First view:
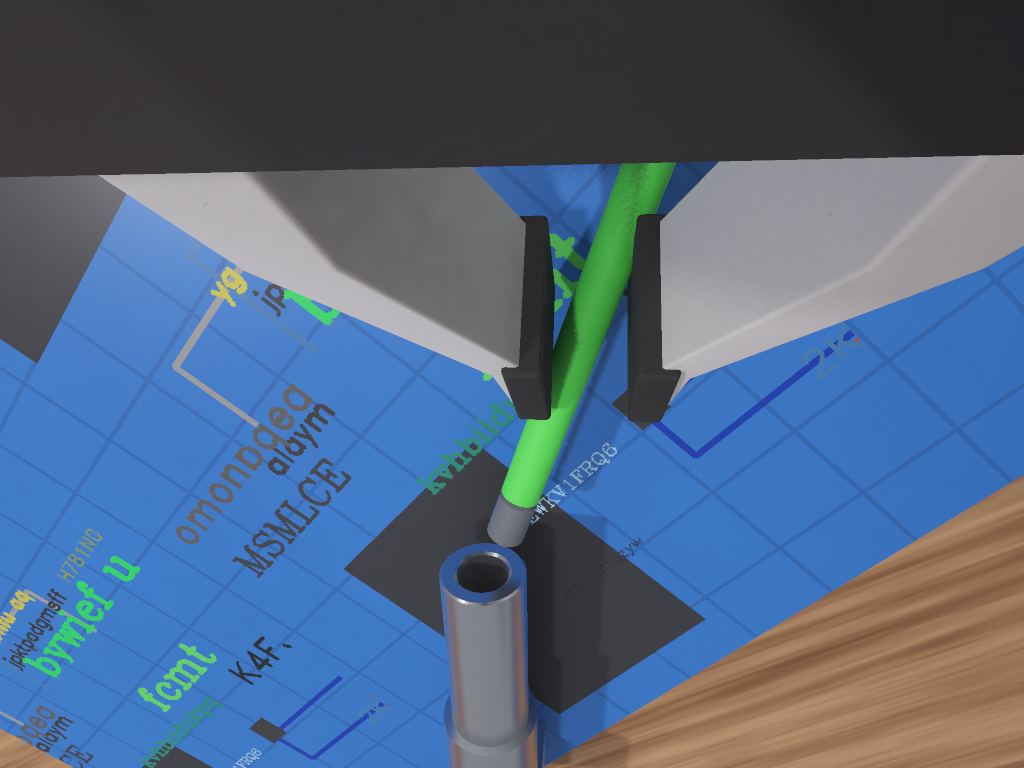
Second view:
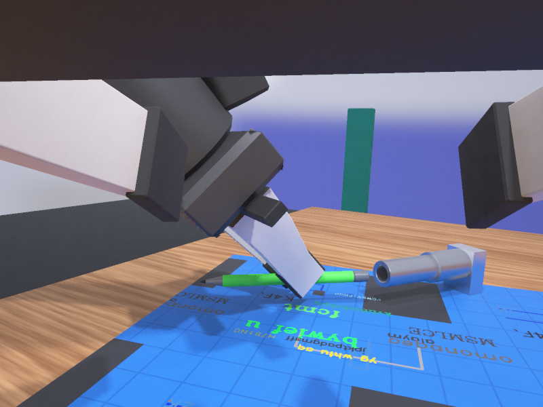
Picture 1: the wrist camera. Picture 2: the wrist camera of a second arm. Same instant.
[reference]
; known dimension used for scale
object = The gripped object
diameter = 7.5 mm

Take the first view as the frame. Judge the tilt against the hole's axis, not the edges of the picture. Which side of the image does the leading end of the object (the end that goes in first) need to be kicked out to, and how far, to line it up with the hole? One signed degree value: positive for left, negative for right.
-18°
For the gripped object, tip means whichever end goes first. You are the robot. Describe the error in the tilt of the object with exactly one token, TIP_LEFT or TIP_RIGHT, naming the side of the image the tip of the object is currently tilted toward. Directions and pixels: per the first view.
TIP_LEFT
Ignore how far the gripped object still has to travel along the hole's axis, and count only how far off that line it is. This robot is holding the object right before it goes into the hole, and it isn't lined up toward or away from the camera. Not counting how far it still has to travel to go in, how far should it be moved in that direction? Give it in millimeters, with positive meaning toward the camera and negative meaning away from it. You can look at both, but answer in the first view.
+1.4 mm
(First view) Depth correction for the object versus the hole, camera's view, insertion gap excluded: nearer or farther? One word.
nearer
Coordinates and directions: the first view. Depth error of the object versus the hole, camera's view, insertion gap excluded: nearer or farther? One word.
farther
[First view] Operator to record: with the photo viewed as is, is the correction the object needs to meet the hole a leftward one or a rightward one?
Leftward
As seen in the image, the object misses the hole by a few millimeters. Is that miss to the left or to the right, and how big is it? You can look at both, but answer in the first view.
To the right, 4.5 mm
